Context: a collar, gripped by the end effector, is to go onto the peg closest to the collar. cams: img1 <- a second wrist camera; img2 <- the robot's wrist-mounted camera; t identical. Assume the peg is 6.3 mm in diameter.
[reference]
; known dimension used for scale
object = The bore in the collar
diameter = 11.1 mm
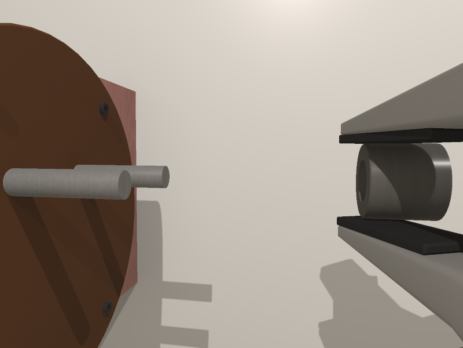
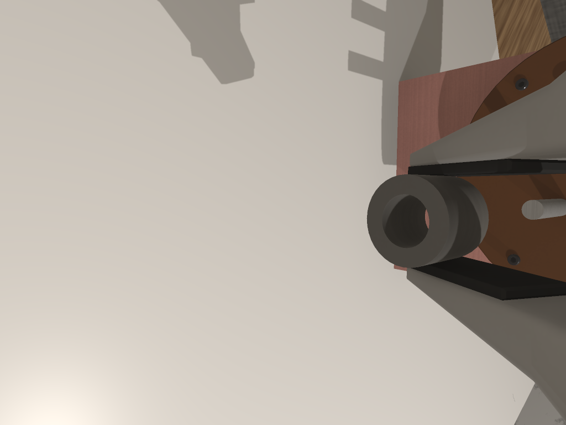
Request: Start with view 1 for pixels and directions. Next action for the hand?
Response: It's lined up and straight, so guide it straight on.
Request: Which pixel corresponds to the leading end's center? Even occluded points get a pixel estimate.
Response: (362, 180)
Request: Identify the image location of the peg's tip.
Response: (165, 177)
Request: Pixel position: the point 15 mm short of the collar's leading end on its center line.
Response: (425, 181)
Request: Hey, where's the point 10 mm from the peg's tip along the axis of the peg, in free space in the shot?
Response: (200, 177)
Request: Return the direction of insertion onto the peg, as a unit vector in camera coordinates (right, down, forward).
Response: [-0.98, -0.02, 0.18]
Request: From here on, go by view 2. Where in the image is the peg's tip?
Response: (532, 209)
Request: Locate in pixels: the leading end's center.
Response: (446, 217)
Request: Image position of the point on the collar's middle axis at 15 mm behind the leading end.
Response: (410, 220)
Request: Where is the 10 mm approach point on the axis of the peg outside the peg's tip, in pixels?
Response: (520, 210)
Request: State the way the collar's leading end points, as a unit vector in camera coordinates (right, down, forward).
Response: [0.76, -0.04, 0.64]
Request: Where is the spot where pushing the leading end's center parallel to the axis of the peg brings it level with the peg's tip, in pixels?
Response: (529, 209)
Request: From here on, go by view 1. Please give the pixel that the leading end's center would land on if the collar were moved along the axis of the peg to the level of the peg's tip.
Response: (166, 176)
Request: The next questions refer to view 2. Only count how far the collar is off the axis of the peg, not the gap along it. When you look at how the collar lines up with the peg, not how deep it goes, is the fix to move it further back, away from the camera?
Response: No
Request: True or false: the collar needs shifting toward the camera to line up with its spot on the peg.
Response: True
